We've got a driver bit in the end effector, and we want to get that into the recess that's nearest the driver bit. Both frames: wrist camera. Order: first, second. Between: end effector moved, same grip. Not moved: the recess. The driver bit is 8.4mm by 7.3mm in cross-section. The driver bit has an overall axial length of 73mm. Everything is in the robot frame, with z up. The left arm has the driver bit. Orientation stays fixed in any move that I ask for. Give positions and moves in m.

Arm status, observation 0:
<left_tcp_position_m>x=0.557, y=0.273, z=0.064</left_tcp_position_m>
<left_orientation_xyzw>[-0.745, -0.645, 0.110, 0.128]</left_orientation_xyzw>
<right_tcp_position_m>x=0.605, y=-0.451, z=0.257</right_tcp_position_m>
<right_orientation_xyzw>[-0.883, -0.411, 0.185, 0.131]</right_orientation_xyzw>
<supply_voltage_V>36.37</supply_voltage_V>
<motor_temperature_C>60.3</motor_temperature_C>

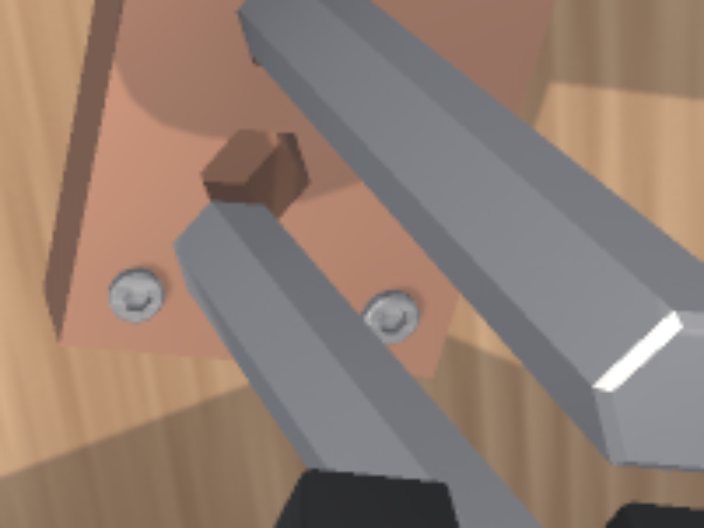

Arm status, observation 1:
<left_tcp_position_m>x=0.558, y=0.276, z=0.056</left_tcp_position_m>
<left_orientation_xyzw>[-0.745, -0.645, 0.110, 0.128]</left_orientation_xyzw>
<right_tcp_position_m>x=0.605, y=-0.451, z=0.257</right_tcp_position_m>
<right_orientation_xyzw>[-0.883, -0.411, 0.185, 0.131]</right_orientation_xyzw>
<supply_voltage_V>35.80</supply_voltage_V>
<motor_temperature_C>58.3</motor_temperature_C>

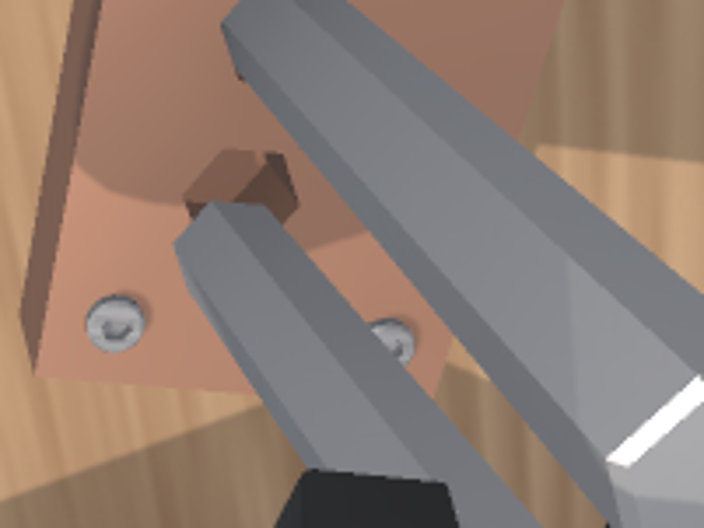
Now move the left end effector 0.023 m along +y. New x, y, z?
x=0.558, y=0.299, z=0.056
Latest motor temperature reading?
58.3 C
